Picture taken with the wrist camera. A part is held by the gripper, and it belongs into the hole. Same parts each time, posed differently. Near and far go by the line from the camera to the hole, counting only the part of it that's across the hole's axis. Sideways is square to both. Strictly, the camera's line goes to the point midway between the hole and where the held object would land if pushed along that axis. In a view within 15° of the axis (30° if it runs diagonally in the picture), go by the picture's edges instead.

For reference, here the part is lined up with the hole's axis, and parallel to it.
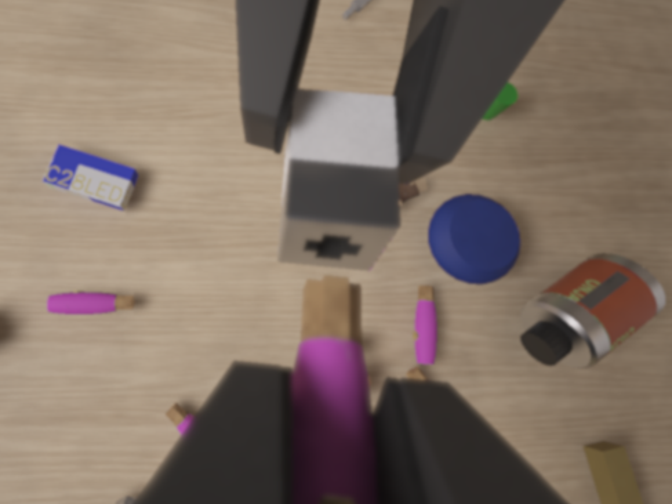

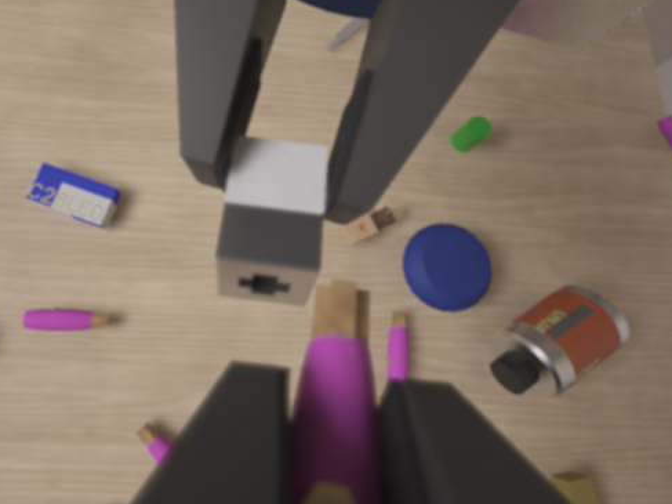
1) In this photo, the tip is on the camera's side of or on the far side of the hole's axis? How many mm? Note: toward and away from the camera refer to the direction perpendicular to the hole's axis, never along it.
3.6 mm to the camera's side
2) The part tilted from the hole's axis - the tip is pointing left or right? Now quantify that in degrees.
3° right
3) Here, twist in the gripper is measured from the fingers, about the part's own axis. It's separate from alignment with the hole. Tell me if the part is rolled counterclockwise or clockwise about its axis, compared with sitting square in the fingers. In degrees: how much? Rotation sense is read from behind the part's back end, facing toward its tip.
7° counterclockwise
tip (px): (342, 292)

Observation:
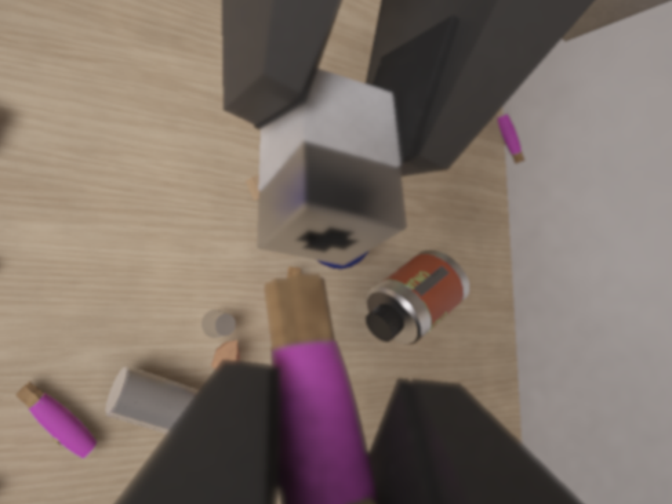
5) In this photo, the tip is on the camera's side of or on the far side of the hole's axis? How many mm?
0.9 mm to the camera's side
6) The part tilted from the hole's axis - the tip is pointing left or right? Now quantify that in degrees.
8° left
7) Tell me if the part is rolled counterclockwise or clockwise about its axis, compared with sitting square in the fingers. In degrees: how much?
25° clockwise
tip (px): (293, 280)

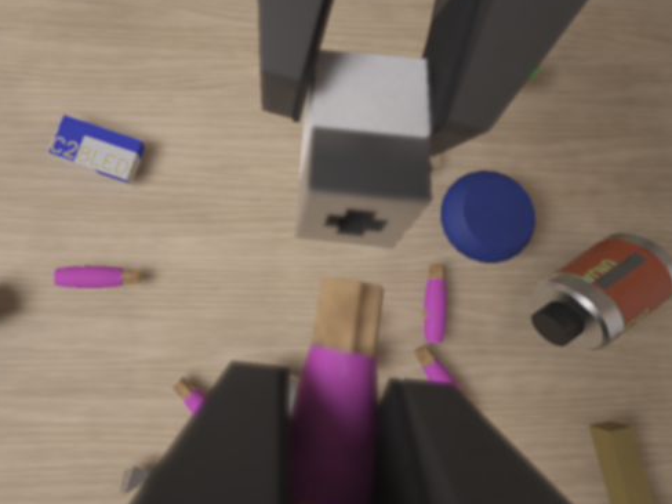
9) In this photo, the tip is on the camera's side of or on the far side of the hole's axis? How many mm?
0.1 mm to the camera's side
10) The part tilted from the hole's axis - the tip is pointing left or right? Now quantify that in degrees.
6° right
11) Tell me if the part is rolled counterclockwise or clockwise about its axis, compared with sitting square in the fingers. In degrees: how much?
23° counterclockwise
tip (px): (352, 282)

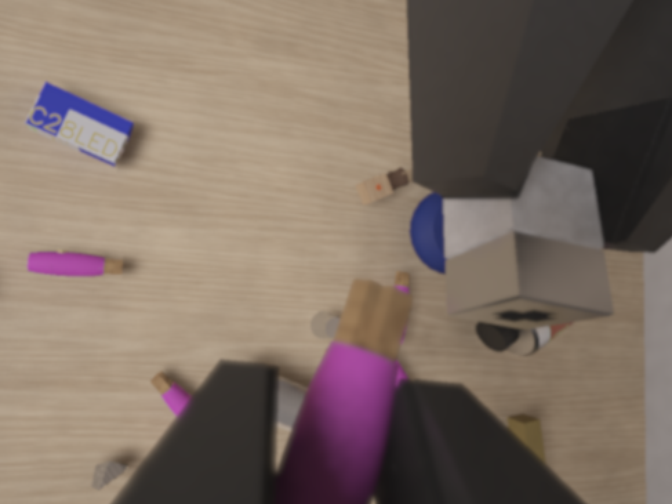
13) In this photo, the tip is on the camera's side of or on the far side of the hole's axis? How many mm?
18.7 mm to the camera's side
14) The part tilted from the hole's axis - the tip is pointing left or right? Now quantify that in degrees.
15° right
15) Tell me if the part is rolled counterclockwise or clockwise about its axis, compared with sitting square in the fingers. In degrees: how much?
27° clockwise
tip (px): (383, 289)

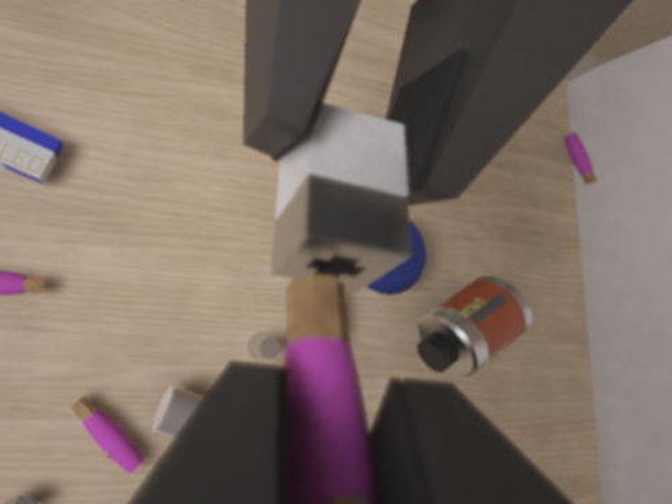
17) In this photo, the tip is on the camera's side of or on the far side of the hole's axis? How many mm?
1.5 mm to the camera's side
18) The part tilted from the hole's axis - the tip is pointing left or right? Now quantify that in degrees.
5° left
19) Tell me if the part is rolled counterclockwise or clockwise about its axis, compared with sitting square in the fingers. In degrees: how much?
11° clockwise
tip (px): (314, 284)

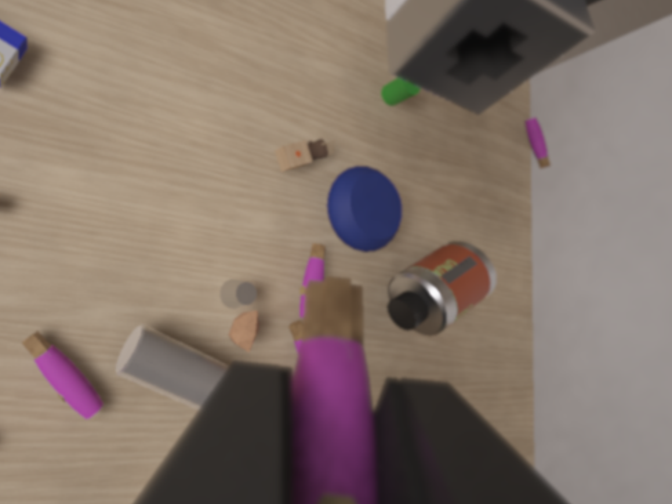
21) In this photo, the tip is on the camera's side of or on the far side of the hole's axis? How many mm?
17.1 mm to the far side
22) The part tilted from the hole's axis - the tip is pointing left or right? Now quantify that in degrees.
0°
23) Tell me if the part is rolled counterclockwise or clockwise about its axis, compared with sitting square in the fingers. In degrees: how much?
0°
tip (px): (333, 286)
